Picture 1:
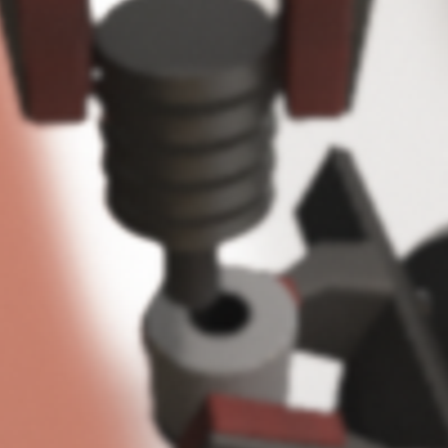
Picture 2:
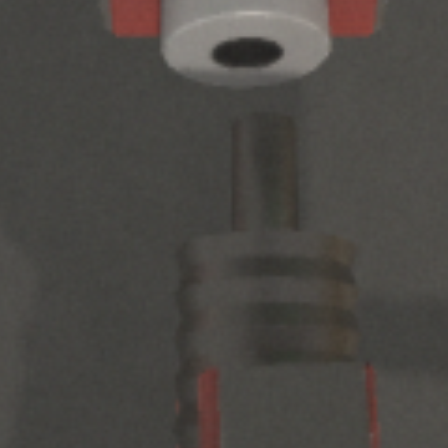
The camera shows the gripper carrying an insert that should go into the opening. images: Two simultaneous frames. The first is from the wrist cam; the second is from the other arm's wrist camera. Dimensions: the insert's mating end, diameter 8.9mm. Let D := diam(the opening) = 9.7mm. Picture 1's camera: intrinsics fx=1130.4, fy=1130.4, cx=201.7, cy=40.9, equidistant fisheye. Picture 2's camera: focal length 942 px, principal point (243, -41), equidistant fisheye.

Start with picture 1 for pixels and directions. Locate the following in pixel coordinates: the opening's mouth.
(219, 313)
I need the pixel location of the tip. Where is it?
(190, 288)
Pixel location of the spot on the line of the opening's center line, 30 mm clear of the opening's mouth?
(219, 162)
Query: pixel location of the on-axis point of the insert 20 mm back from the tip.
(188, 182)
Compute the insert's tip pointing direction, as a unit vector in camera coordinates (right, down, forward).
[0.01, 0.84, 0.54]
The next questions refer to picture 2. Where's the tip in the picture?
(263, 123)
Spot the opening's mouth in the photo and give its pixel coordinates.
(247, 54)
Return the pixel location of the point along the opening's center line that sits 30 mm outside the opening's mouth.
(256, 269)
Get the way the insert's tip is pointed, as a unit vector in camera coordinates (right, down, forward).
[-0.01, -0.85, 0.53]
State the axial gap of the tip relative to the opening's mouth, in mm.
8.5
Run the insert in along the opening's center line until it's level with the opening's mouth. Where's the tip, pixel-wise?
(260, 67)
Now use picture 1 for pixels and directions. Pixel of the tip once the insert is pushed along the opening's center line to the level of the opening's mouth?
(191, 326)
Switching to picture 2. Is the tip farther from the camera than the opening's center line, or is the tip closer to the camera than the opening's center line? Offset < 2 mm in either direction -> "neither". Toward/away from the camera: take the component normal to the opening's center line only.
Farther
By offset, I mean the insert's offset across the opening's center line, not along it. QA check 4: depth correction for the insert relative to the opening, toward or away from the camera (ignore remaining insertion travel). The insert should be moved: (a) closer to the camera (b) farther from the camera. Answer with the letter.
a
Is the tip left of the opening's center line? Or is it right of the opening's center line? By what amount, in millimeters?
1.8 mm right
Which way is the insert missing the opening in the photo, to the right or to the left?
It's missing it to the right.
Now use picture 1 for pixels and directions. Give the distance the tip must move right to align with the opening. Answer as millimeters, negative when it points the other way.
4.2
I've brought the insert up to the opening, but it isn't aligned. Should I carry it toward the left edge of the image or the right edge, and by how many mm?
The right edge, 4.2 mm
